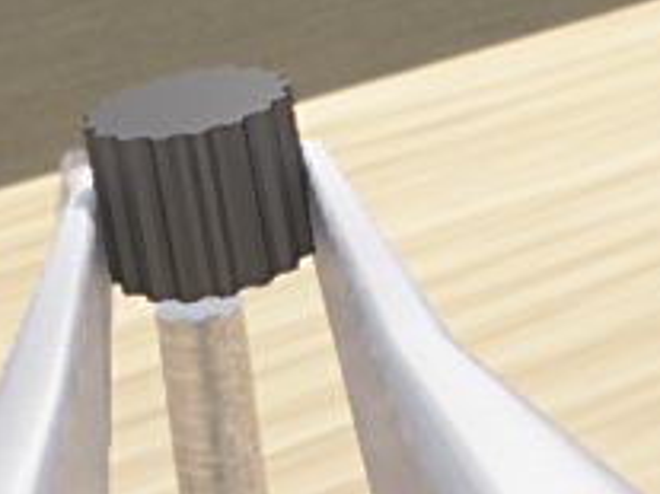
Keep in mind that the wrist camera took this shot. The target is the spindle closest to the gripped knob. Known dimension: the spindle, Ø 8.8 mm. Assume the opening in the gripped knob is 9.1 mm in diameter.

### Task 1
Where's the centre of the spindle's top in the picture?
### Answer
(198, 302)
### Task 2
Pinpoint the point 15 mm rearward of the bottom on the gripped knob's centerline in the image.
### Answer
(186, 101)
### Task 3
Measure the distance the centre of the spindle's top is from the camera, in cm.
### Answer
18.8 cm
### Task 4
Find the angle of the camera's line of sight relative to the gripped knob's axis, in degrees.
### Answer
69 degrees
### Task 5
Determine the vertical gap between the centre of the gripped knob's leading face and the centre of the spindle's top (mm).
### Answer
6.5 mm
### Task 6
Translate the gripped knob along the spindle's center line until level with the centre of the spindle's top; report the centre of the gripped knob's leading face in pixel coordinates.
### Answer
(223, 325)
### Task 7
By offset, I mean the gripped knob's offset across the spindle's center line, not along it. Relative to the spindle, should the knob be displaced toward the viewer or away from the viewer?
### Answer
Away from the viewer
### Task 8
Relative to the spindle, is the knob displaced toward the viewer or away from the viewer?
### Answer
Toward the viewer
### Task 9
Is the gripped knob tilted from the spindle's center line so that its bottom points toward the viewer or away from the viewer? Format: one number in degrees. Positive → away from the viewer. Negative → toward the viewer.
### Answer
1
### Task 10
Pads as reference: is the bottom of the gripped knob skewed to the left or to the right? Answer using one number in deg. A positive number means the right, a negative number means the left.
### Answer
4
